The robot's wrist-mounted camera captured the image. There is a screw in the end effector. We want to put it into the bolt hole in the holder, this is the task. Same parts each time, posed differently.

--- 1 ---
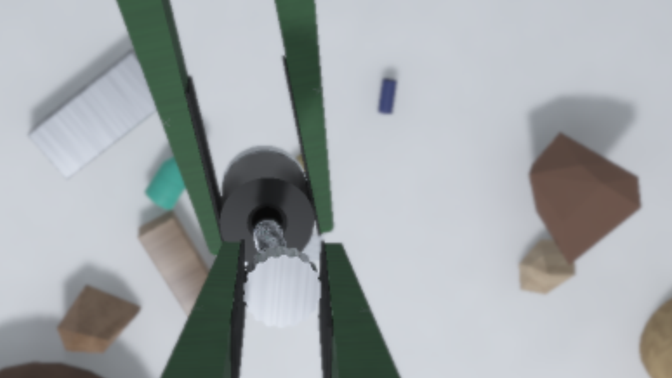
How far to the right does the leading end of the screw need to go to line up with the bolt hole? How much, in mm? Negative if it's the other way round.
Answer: 0
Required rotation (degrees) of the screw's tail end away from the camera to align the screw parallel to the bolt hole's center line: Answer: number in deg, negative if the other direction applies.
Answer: -1
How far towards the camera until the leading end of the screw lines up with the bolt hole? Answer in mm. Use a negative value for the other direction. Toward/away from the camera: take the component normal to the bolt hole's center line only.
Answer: 0
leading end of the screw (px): [267, 232]
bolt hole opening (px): [267, 222]
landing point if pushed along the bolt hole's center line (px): [267, 223]
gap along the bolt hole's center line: 5 mm

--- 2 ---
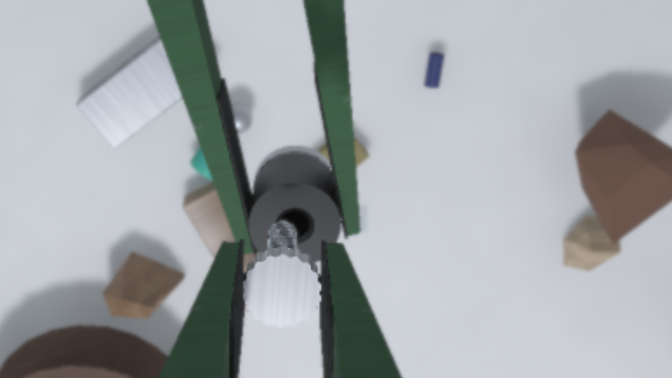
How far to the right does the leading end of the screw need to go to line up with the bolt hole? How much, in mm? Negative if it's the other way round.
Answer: 3
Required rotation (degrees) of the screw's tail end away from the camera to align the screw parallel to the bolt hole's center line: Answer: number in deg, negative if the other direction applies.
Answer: 3
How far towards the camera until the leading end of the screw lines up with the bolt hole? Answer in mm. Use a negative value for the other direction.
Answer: -2
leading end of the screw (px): [282, 233]
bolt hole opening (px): [294, 225]
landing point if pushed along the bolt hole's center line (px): [283, 215]
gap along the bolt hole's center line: 10 mm

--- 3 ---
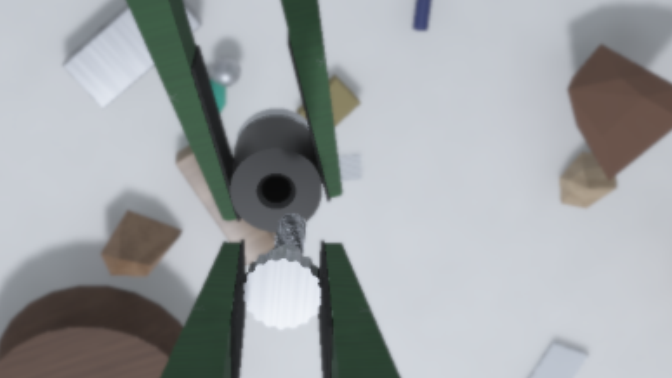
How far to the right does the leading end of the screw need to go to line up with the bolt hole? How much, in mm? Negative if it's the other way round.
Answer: -3
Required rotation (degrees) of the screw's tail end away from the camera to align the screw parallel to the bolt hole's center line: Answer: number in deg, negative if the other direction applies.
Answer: 2
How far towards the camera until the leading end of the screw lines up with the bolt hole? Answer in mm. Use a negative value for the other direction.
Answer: 2
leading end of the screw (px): [292, 225]
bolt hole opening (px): [276, 191]
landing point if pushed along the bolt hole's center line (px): [291, 197]
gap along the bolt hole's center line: 13 mm

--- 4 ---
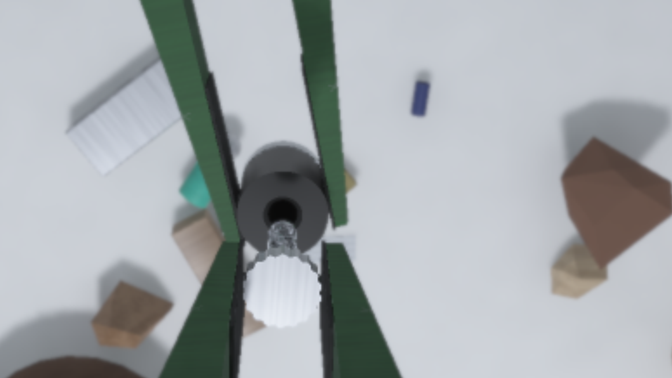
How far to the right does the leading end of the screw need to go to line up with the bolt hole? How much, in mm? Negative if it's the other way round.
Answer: 0
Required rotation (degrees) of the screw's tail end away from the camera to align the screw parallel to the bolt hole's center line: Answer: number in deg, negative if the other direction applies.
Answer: 0
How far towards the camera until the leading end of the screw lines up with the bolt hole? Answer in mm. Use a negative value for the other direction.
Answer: 0
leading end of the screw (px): [282, 233]
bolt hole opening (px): [282, 215]
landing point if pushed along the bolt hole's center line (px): [282, 215]
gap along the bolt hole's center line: 11 mm

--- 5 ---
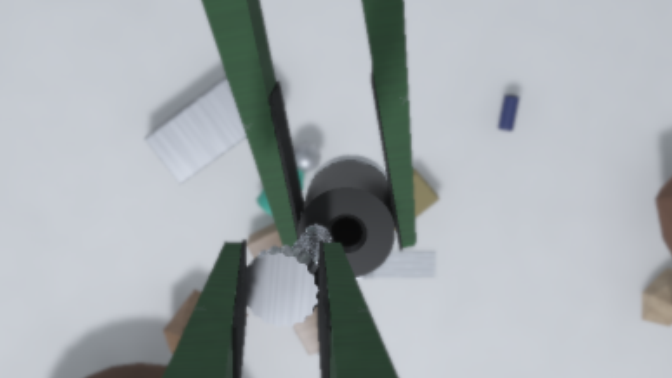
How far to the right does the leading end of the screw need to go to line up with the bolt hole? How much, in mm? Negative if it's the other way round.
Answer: 6
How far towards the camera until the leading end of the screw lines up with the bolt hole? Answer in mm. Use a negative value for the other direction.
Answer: 2
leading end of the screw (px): [317, 237]
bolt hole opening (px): [346, 233]
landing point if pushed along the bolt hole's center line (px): [317, 236]
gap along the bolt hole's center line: 1 mm

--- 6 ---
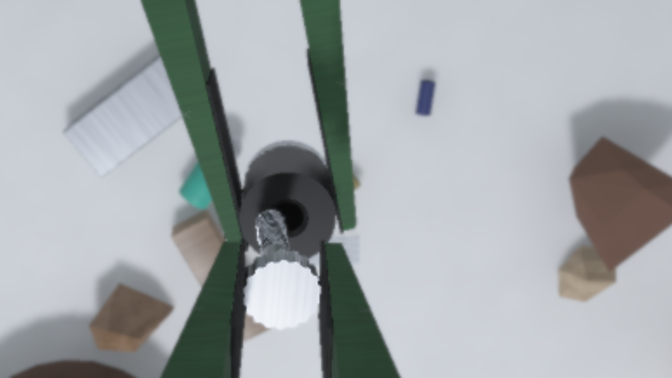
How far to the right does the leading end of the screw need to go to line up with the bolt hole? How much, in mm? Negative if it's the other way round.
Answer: 4
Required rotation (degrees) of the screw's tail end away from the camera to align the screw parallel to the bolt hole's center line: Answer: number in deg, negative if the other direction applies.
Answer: -6
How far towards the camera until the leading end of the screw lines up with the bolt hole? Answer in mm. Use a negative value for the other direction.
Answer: 0
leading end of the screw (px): [270, 222]
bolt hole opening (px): [287, 218]
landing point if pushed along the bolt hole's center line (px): [270, 219]
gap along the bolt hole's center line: 2 mm

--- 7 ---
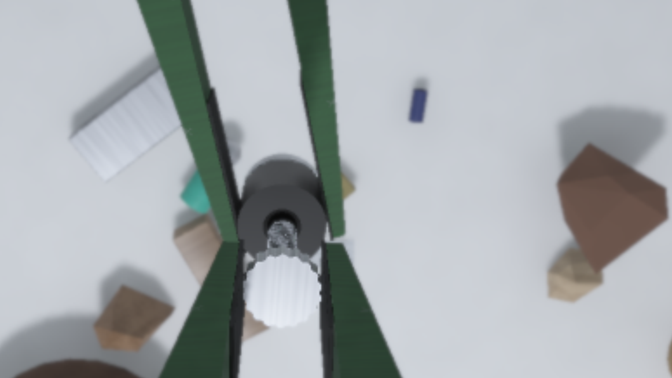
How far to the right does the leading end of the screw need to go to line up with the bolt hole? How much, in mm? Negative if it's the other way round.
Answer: 0
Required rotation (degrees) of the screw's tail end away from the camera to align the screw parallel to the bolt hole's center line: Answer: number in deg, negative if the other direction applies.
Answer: 0
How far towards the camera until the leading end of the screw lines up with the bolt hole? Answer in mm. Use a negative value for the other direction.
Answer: -5
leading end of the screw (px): [282, 233]
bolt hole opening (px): [282, 227]
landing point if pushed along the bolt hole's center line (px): [282, 207]
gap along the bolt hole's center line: 17 mm
